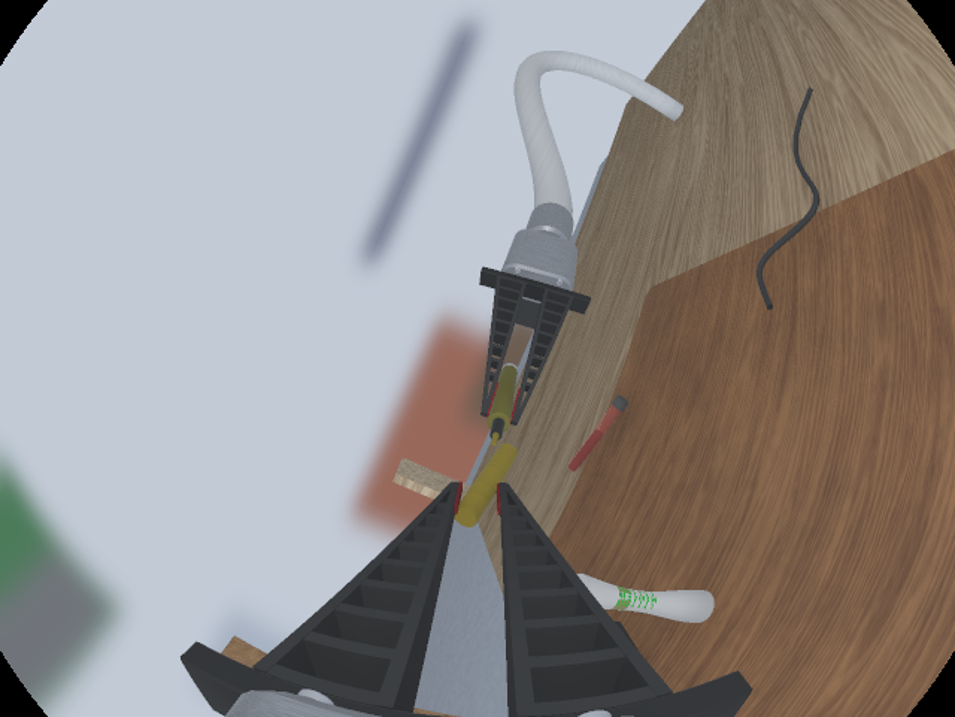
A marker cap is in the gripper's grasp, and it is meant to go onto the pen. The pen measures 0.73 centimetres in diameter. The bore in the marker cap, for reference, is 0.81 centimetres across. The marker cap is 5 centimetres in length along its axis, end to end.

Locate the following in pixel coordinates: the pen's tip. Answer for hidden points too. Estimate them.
[493, 444]

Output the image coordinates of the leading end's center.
[507, 452]

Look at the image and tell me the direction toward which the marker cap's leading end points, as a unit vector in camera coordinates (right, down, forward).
[0.40, -0.30, 0.87]

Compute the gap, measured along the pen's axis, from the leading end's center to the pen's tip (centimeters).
0.23

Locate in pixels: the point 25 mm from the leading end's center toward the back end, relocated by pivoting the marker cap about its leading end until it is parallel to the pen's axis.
[503, 482]

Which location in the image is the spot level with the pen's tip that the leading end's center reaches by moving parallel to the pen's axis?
[508, 449]

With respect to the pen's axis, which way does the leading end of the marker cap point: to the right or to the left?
Right

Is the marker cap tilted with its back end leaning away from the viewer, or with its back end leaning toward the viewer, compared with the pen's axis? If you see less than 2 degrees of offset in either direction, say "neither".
Away

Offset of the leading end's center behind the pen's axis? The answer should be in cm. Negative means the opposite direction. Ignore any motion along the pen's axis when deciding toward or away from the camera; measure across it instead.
0.19

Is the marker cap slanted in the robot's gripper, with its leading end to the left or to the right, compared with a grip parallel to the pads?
Right
